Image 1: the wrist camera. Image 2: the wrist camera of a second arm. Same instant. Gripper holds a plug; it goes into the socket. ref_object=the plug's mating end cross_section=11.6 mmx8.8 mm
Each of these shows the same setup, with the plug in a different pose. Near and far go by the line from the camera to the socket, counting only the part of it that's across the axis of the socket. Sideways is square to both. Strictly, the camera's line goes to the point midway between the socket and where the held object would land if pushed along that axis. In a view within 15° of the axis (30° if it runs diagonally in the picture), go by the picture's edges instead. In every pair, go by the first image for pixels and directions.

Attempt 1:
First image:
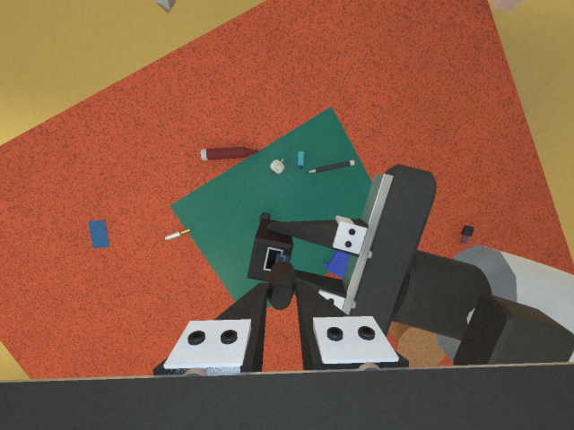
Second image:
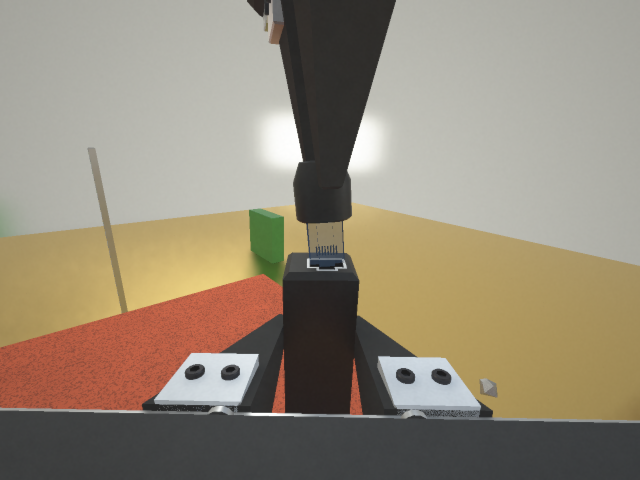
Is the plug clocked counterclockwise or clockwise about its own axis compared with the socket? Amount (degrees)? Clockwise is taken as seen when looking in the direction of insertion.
2° clockwise

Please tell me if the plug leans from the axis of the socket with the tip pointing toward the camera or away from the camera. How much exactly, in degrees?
6° toward

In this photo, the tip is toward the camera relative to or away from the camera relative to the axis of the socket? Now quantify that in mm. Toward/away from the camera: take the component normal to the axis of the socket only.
0.8 mm away

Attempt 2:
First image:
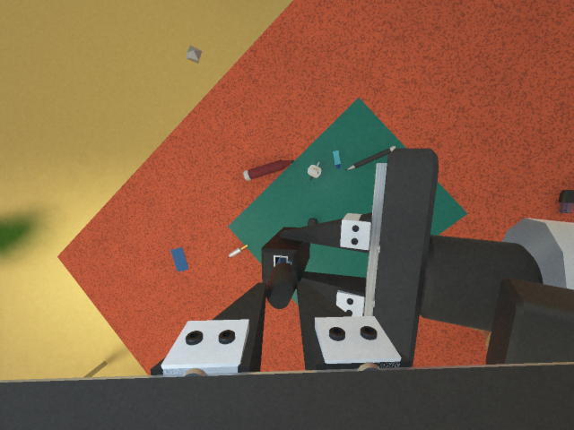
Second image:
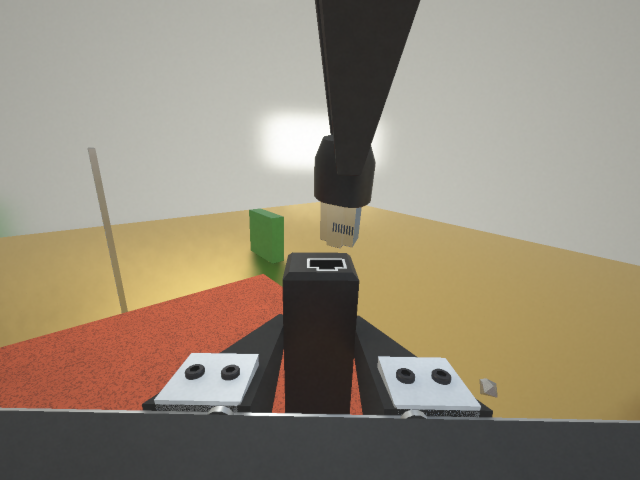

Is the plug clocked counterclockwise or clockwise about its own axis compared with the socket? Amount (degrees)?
25° clockwise

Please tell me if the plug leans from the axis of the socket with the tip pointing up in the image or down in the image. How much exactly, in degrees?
0°

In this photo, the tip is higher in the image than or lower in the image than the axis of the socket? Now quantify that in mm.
4.0 mm higher

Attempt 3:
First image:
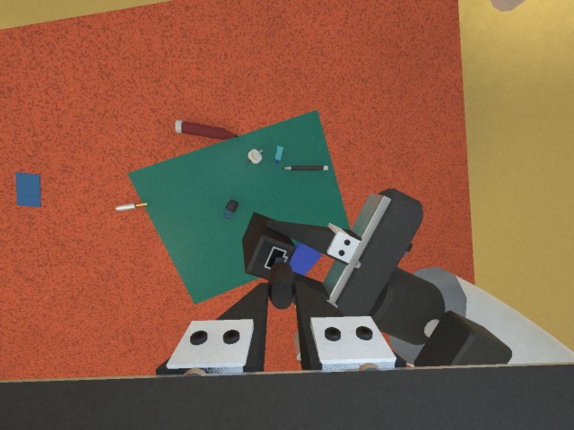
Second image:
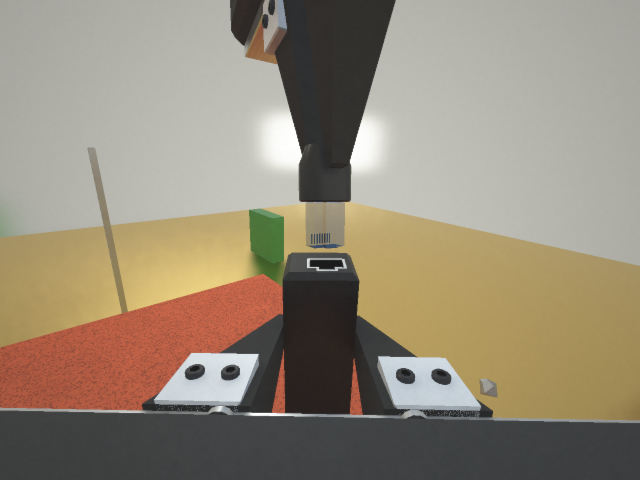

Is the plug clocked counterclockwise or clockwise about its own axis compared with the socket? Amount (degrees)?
24° counterclockwise

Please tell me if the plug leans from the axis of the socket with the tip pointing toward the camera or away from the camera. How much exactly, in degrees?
7° away

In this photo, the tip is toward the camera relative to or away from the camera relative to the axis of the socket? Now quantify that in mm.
2.4 mm away

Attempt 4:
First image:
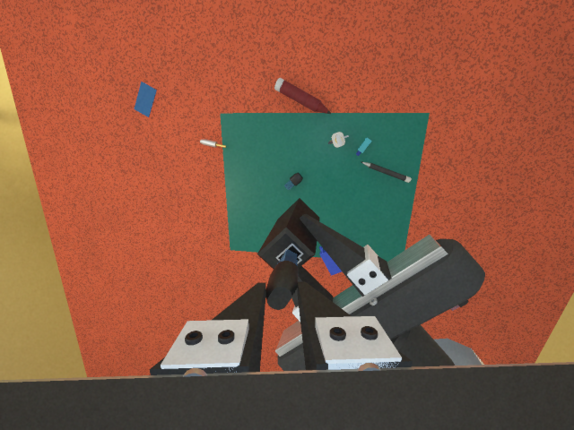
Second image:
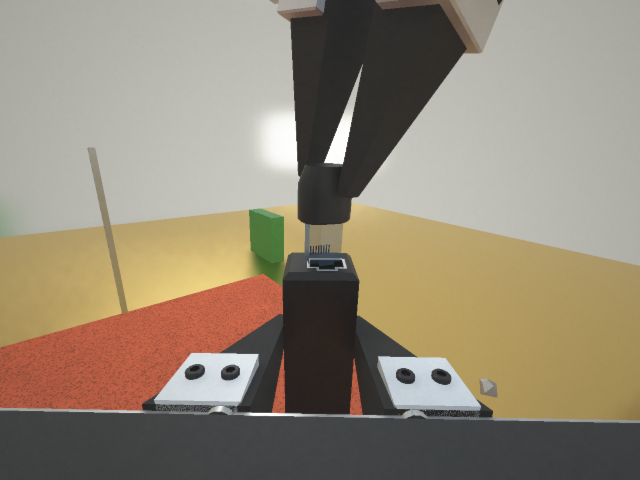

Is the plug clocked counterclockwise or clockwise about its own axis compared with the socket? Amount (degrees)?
15° counterclockwise

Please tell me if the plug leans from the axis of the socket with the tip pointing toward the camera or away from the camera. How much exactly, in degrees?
1° toward

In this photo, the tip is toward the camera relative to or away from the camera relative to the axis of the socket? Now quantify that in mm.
1.4 mm away

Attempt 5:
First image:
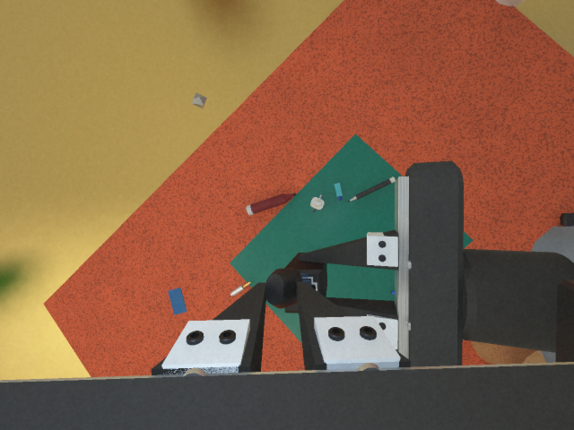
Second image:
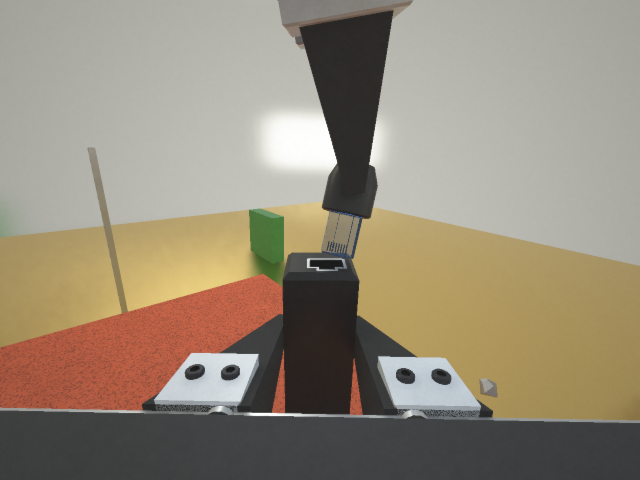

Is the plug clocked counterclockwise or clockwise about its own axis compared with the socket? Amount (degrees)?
2° clockwise

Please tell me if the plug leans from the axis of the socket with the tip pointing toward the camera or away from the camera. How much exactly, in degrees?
5° away

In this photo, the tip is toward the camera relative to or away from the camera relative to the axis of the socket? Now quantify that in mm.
2.9 mm toward
